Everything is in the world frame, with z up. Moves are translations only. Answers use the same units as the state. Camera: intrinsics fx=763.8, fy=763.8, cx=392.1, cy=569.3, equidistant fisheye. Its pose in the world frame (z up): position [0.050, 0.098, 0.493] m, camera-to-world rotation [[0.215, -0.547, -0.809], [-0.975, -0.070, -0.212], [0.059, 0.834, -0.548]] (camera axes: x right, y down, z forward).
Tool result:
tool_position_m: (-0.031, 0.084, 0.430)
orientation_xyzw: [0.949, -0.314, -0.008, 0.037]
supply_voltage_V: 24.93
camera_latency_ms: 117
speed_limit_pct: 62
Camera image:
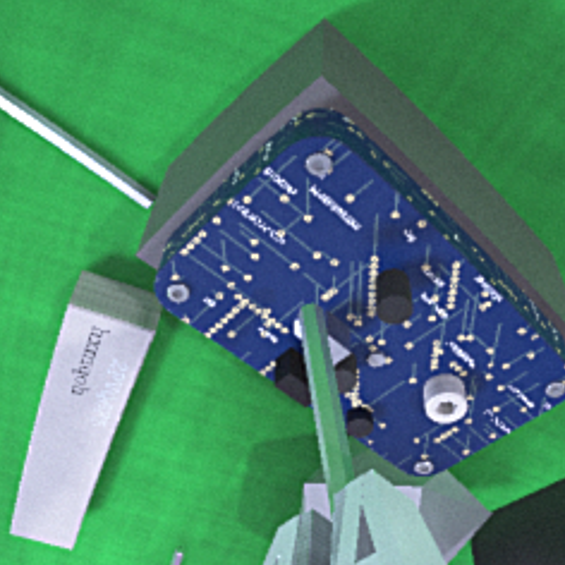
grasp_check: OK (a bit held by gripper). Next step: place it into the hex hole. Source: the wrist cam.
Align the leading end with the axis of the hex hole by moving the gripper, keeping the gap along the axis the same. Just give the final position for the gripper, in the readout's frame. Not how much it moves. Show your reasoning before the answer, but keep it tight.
Now at (-0.031, 0.084, 0.430)
Move by (-0.027, -0.032, 0.000)
x: -0.031 - 0.027 = -0.058
y: 0.084 - 0.032 = 0.052
z: 0.430 + 0.000 = 0.430
Answer: (-0.058, 0.052, 0.430)
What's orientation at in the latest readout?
[0.949, -0.314, -0.008, 0.037]
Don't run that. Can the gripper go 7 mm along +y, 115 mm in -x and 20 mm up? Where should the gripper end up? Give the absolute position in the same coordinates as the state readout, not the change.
(-0.146, 0.091, 0.450)
